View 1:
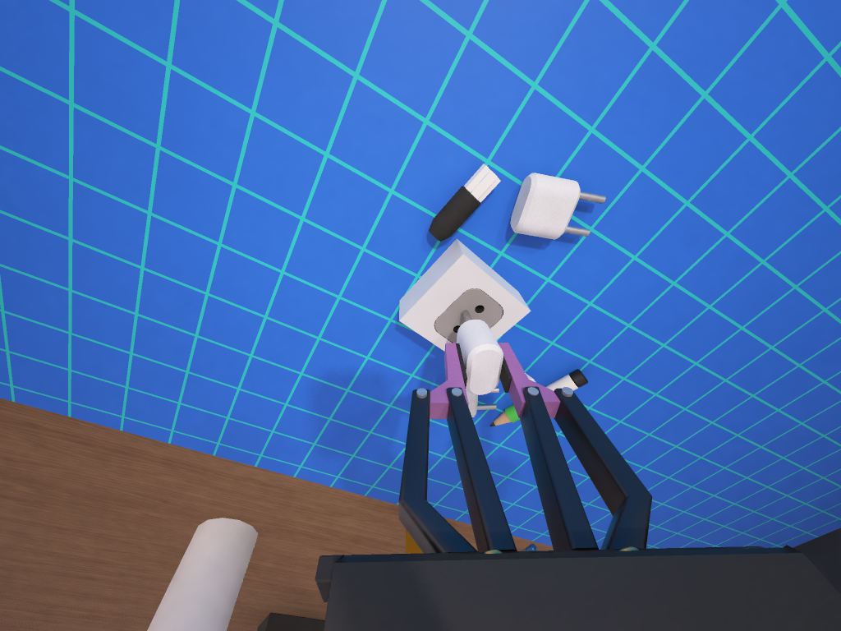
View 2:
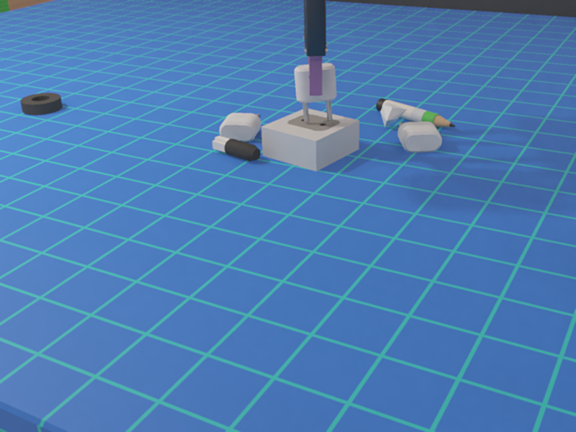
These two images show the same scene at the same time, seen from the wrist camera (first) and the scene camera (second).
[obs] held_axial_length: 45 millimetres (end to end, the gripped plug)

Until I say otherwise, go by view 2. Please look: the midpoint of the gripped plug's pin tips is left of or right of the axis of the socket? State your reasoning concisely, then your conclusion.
Tip at (318, 121), socket at (313, 122)
Gap along the axis ≈ 1.9 mm
Pushed straight in, it lands at (318, 123)
Its miss has a component of 4.6 px right
Scale that way ≈ 1.22 px/mm
Offset = 4.6 / 1.22 = 3.8 mm
Answer: right
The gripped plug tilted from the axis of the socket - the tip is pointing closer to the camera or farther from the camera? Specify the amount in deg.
closer, 4°
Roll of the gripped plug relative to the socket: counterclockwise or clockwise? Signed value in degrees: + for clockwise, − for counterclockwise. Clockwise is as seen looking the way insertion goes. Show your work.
Across its tip, its midline runs from (304, 122) to (332, 120)
Matched to the socket, that would run from (307, 119) to (329, 122)
So it's rolled about 39° counterclockwise
Answer: -39
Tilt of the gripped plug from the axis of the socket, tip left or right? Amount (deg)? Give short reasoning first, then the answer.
Tip at (318, 121)
20 mm back along its center line: (316, 97)
If it were straight, that would be at (318, 97)
The difference has a component of 1.4 px left
At about 1.24 px/mm, that's 1.4 / 1.24 = 1.1 mm
Its back end leans asin(1.1 / 20) = 3° that way, so its tip points right
Answer: right, 3°
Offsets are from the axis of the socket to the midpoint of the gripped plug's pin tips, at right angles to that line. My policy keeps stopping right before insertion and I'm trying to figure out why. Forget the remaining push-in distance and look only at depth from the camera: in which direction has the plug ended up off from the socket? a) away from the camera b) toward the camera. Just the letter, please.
b
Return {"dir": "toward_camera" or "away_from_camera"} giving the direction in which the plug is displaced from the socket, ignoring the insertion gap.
{"dir": "toward_camera"}
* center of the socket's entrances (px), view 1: (468, 319)
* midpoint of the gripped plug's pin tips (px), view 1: (463, 326)
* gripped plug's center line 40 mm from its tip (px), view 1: (481, 366)
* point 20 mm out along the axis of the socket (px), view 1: (474, 338)
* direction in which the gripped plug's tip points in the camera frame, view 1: [-0.09, -0.48, 0.87]
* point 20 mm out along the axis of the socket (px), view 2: (313, 98)
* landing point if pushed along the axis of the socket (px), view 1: (463, 324)
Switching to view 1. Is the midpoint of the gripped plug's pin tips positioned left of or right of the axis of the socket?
left
